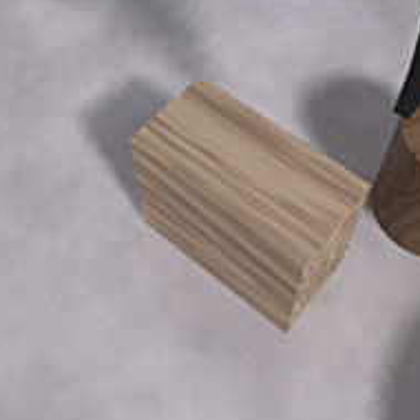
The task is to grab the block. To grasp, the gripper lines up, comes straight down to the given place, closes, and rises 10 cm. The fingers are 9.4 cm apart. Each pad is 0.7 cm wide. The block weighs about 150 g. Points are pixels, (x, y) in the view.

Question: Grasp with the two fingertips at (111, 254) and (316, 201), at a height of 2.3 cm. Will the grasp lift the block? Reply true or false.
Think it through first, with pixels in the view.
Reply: Way in: clear.
The fingers overlap it by 4.5 cm from their tips.
Width at the pads: 4.8 cm
Once gripped, the pads press on it about 10° from head-on.
Weight: about 150 g
Center of mass: (243, 205), 0.1 cm horizontally from the middle of where it's gripped
The pads can hold that.
Answer: true
